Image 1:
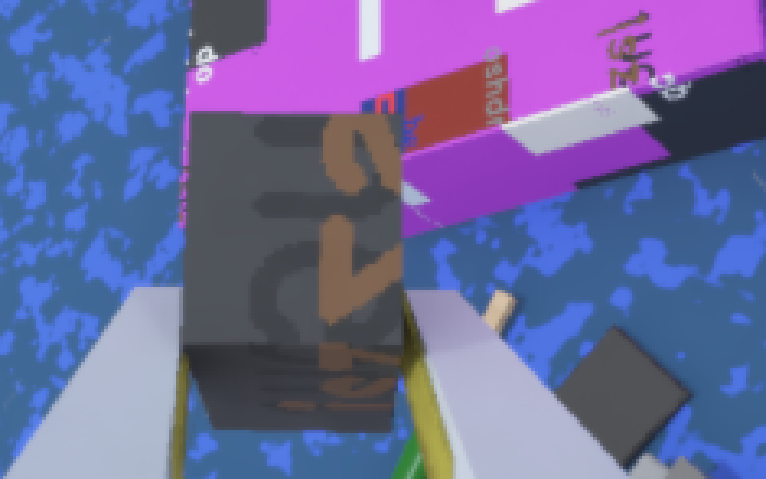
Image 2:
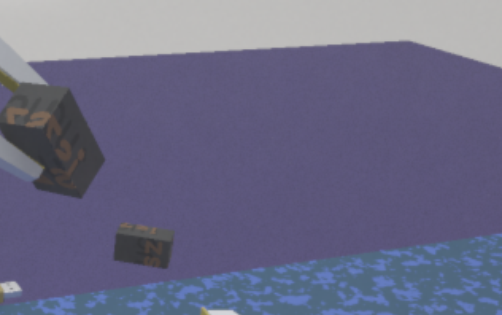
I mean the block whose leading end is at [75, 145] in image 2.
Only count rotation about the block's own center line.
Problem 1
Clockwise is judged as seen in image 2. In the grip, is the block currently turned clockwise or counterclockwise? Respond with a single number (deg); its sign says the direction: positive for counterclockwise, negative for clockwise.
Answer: -4
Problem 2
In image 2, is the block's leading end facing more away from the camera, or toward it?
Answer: Toward
